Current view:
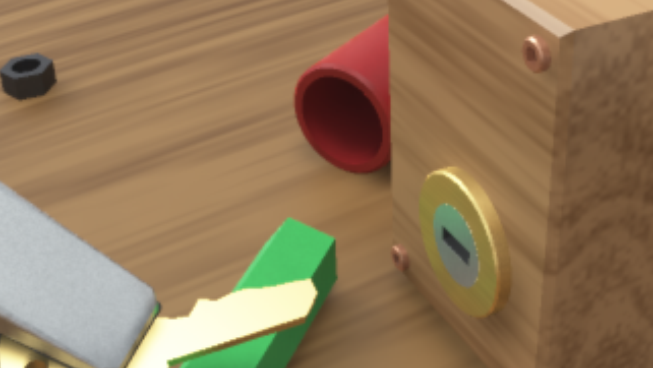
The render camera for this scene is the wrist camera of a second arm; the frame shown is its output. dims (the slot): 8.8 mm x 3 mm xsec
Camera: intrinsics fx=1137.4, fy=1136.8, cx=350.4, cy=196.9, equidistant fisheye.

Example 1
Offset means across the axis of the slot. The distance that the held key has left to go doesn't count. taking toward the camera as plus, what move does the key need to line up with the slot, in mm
-1.6 mm
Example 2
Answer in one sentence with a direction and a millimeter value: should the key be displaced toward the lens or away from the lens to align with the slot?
It should be displaced 1.6 mm away from the lens.
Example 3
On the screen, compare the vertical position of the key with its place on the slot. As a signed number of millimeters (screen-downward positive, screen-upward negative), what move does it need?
+0.6 mm
